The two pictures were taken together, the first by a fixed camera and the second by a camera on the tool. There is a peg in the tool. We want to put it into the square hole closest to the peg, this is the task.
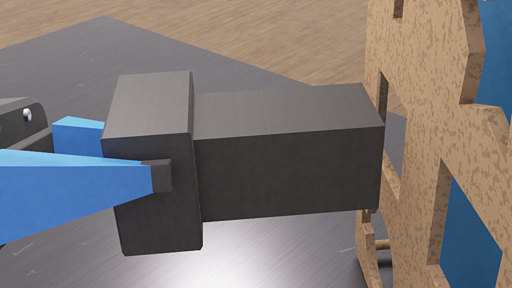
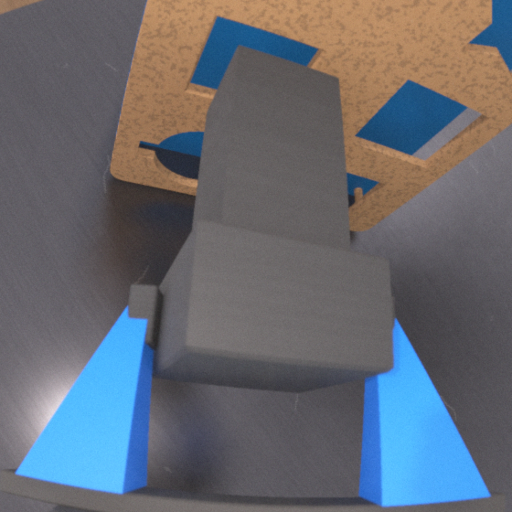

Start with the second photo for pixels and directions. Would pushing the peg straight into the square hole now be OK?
No. Move the peg 6.6 mm left and 2.3 mm towards the camera. Then slide it straight in.
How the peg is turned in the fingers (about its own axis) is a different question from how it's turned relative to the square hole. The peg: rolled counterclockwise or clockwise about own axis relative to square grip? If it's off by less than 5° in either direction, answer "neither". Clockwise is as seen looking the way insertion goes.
clockwise
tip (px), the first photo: (370, 143)
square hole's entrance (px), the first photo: (388, 132)
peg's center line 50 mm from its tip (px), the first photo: (236, 153)
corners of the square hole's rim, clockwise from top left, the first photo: (378, 69), (406, 113), (398, 199), (373, 148)
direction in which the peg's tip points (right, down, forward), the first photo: [1.00, -0.07, 0.05]
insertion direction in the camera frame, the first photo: [1.00, -0.08, 0.05]
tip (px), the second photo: (269, 94)
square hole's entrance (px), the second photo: (251, 71)
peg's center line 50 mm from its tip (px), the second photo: (264, 224)
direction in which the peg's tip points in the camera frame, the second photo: [0.05, -0.92, 0.40]
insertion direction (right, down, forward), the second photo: [0.05, -0.92, 0.39]
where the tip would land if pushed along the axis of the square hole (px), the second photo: (270, 76)
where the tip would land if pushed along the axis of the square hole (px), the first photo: (393, 141)
